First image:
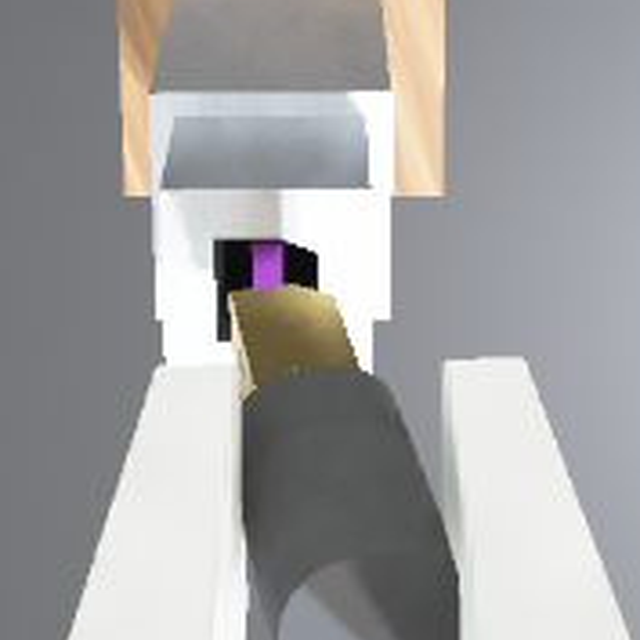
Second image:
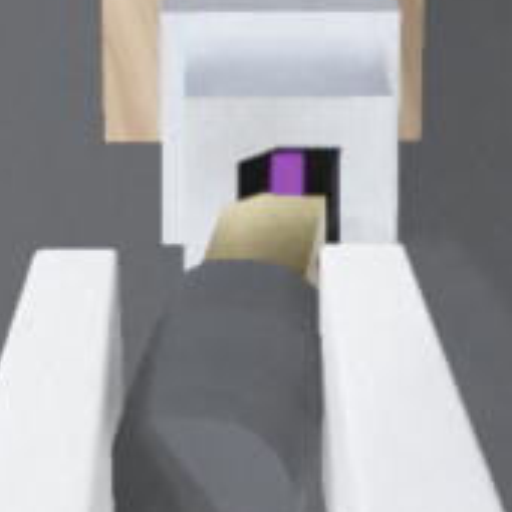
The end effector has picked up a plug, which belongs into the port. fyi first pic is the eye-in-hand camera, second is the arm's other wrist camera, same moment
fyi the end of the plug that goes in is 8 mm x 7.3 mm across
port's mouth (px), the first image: (267, 289)
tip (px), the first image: (283, 335)
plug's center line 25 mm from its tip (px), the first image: (355, 576)
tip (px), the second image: (274, 246)
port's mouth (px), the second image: (288, 199)
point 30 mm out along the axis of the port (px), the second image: (316, 436)
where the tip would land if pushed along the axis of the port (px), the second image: (270, 203)
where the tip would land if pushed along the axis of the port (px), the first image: (285, 286)
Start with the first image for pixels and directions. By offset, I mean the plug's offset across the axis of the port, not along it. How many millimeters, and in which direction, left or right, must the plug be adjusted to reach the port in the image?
1.3 mm, left
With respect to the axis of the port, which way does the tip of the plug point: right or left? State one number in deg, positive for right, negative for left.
-10
